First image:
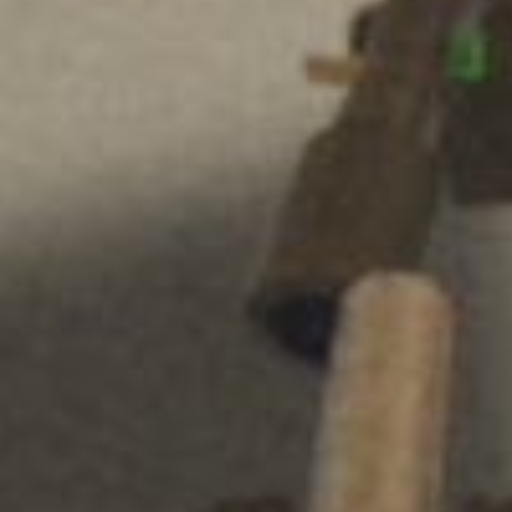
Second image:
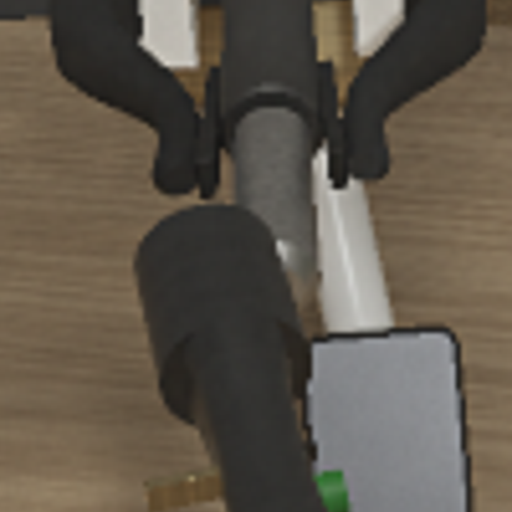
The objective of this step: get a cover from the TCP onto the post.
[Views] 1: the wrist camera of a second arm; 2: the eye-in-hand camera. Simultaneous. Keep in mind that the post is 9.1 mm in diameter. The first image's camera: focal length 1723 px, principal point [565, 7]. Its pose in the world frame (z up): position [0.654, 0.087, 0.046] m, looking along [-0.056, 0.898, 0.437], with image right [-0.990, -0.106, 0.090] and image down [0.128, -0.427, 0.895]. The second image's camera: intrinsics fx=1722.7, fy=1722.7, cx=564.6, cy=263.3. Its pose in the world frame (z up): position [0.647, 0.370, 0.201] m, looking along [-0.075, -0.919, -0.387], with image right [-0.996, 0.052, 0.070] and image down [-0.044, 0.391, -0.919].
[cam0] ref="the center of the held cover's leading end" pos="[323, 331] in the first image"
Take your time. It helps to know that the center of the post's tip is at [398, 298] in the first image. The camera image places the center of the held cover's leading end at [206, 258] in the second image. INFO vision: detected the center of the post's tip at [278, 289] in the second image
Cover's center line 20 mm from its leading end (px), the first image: [380, 158]
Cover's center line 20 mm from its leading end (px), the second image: [241, 392]
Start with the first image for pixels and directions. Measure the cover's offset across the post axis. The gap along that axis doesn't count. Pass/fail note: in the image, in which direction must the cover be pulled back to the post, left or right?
Right
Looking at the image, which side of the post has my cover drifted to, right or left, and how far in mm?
Left, 5.7 mm
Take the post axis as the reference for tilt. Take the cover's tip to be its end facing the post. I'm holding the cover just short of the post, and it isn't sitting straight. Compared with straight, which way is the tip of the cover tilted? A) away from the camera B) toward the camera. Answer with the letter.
A
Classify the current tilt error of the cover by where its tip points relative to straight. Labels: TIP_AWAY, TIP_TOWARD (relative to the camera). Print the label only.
TIP_AWAY
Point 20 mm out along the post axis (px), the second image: [281, 400]
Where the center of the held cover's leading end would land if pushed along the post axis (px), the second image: [206, 250]
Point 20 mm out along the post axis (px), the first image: [415, 147]
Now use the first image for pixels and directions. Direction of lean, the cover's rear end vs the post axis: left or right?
Right
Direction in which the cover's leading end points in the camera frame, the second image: [-0.32, -0.62, 0.72]
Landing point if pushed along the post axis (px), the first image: [320, 345]
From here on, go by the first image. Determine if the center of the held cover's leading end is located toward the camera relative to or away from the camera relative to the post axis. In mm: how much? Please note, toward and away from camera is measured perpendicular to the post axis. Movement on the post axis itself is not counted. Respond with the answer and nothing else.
6.4 mm away
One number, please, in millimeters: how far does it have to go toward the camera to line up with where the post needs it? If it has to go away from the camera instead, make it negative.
+6.4 mm
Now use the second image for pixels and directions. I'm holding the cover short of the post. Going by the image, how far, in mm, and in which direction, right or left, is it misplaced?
7.2 mm, left
